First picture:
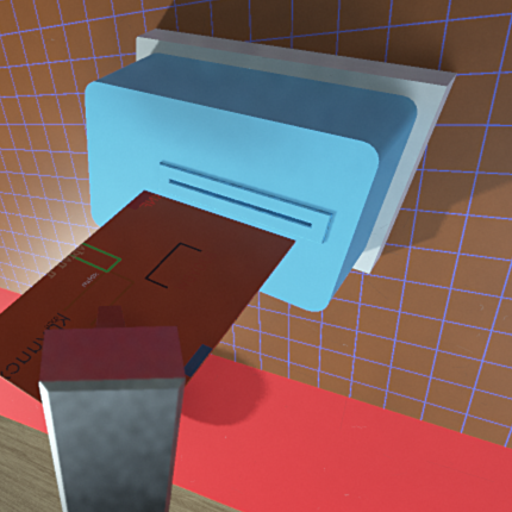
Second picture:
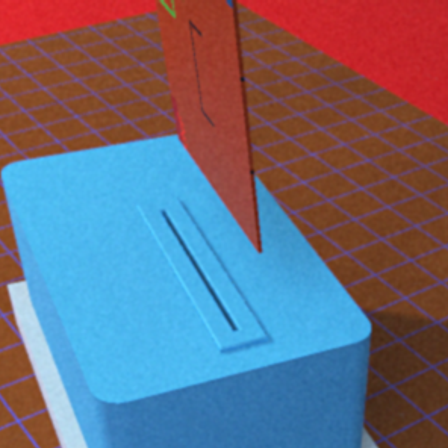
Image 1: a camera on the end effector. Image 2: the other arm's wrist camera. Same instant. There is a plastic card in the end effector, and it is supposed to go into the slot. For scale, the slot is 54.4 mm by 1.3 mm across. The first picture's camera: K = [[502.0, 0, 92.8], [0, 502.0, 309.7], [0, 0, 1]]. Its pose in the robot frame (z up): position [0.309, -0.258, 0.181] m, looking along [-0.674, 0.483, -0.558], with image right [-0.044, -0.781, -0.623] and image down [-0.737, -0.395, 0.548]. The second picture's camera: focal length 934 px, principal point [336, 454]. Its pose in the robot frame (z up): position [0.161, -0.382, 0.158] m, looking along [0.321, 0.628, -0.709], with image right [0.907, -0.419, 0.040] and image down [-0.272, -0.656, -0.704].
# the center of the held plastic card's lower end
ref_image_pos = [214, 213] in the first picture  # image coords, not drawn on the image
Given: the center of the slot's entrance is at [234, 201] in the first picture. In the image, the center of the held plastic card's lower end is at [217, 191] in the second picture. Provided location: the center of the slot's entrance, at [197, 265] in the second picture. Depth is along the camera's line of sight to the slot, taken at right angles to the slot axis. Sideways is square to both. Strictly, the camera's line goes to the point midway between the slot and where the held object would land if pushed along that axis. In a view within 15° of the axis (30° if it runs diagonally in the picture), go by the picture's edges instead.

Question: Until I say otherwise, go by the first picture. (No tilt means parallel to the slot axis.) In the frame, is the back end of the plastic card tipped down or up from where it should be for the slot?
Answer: down
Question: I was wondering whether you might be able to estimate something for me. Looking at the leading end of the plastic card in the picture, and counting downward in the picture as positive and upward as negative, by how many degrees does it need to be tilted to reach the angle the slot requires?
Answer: +2.7°
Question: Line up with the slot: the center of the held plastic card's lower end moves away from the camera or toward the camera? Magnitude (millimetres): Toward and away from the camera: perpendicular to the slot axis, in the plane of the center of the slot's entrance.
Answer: away, 5.5 mm
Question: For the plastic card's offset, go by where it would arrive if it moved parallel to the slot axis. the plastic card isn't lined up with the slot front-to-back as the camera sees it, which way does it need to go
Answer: back, away from the camera
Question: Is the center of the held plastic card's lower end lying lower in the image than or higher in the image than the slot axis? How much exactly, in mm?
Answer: higher, 1.6 mm
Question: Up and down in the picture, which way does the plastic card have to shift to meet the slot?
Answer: Down
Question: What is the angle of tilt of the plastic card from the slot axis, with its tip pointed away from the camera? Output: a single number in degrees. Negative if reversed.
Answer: -3.5
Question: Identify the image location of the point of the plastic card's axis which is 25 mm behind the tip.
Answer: [172, 256]
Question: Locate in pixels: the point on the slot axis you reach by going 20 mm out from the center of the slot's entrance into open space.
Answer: [206, 227]
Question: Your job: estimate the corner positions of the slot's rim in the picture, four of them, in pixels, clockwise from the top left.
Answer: [171, 179], [308, 222], [307, 226], [171, 182]
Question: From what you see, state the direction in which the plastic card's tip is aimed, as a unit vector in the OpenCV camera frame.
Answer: [0.61, -0.61, 0.51]
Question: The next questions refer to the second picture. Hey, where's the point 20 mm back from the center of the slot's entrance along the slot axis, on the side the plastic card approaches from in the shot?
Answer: [191, 190]
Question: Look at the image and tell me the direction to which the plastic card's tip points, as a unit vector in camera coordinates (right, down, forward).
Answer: [0.03, 0.68, 0.73]
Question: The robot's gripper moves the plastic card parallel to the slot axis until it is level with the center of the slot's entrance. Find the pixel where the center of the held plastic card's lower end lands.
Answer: [221, 264]
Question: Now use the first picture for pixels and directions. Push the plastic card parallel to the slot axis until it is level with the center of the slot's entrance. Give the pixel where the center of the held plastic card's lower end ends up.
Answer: [241, 188]
